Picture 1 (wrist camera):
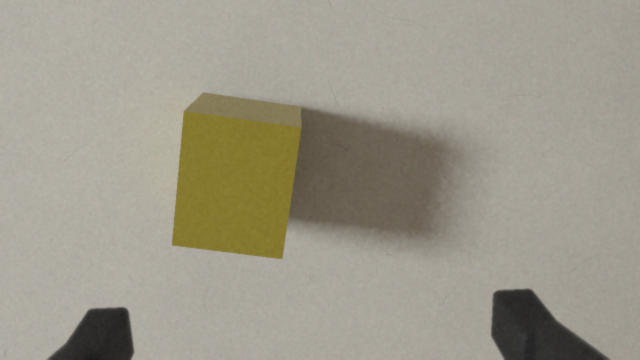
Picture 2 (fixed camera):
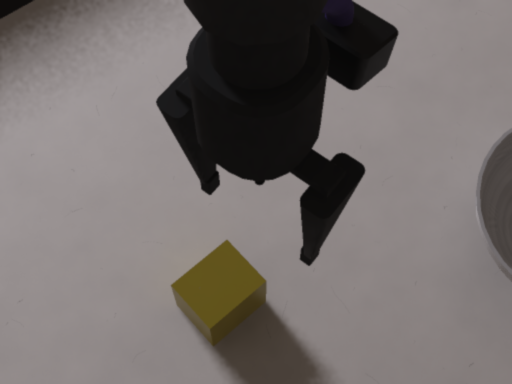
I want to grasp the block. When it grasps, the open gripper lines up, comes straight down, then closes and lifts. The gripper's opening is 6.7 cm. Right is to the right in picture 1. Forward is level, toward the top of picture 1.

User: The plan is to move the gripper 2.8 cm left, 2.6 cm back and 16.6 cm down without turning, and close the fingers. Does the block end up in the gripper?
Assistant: Yes.

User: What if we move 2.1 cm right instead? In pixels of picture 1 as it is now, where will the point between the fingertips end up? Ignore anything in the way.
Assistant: (426, 320)
